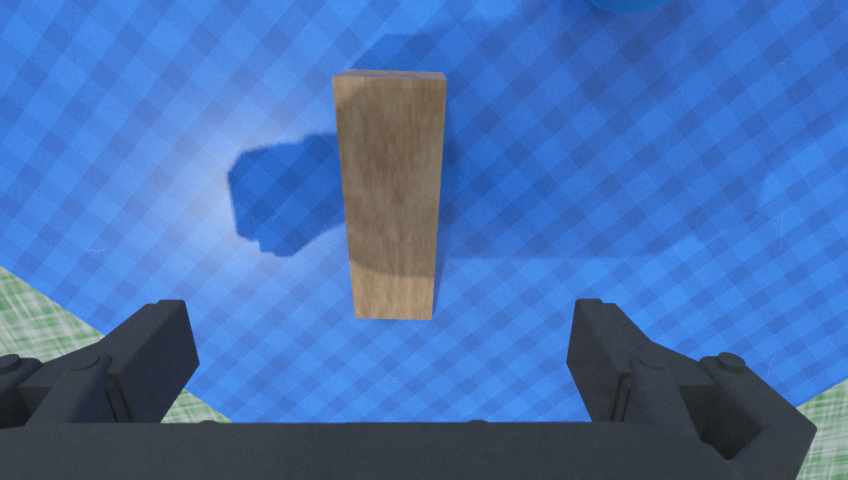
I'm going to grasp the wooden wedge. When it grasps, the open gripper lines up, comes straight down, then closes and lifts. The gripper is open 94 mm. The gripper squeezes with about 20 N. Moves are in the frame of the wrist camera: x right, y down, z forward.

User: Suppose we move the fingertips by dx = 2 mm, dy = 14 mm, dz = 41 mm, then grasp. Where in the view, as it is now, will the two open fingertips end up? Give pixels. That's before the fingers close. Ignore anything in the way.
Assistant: [260, 348] and [538, 348]

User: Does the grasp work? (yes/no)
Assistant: no

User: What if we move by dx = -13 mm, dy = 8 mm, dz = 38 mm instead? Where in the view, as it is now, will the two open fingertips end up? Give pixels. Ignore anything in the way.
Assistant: [211, 333] and [494, 332]

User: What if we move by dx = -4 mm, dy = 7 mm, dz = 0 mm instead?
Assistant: [177, 361] and [554, 360]
